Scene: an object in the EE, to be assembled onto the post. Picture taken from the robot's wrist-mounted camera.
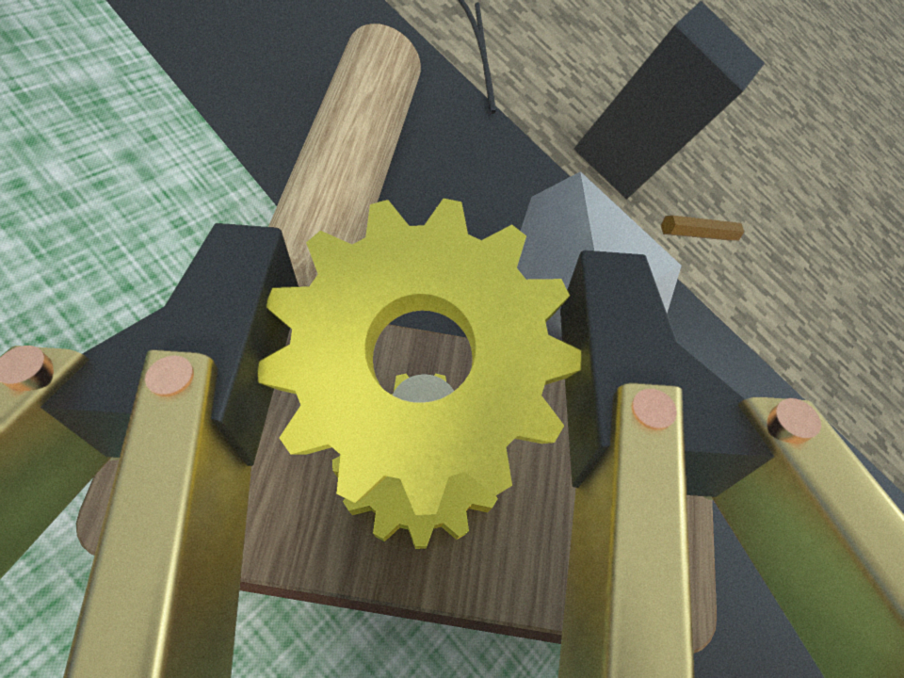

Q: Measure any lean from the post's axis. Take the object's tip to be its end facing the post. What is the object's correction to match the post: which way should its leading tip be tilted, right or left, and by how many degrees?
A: Left, 2 degrees
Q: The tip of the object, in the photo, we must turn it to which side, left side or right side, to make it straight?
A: left
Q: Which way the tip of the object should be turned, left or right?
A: It should be turned to the left.
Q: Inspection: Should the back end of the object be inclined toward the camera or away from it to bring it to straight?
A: The back end should be inclined 13° away from the camera.
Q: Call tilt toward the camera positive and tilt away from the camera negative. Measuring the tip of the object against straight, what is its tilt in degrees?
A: -13°
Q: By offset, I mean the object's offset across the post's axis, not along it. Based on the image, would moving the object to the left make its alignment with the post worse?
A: Yes
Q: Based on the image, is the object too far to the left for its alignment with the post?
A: Yes
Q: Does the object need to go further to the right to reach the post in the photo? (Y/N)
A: Y
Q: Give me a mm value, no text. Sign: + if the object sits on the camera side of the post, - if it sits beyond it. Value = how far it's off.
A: -1
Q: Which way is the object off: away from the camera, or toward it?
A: away
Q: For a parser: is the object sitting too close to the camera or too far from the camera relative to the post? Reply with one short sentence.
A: It is too far from the camera.
